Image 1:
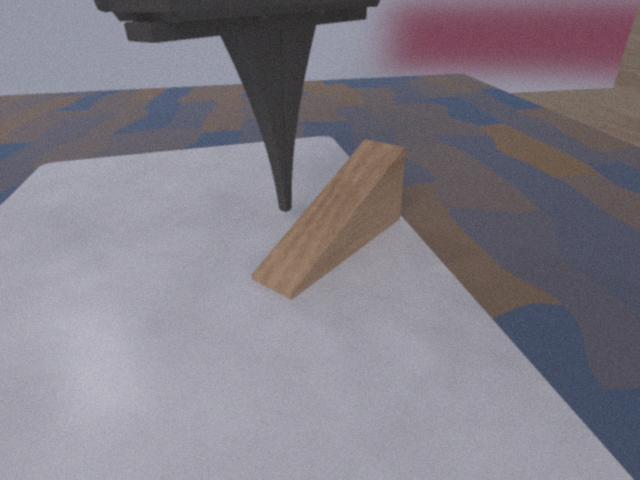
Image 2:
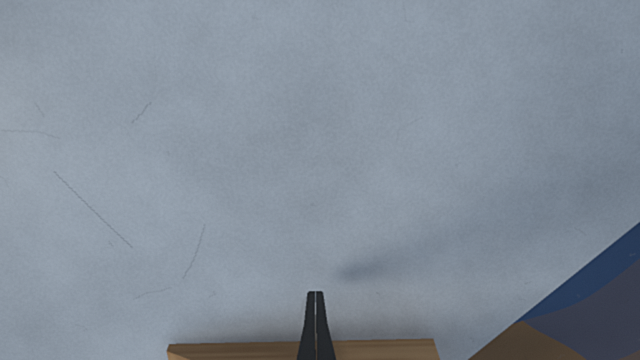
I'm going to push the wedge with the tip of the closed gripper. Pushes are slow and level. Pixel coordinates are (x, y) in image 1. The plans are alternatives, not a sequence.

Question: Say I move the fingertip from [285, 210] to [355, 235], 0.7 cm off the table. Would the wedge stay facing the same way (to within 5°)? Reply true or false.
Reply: false

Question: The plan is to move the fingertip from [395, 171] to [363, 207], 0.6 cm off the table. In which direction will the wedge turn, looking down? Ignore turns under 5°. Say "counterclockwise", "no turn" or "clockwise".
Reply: no turn

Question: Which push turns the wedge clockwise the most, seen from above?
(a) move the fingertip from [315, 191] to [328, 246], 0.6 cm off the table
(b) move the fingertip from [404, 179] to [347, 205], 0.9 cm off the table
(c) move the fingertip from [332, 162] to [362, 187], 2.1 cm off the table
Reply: (c)
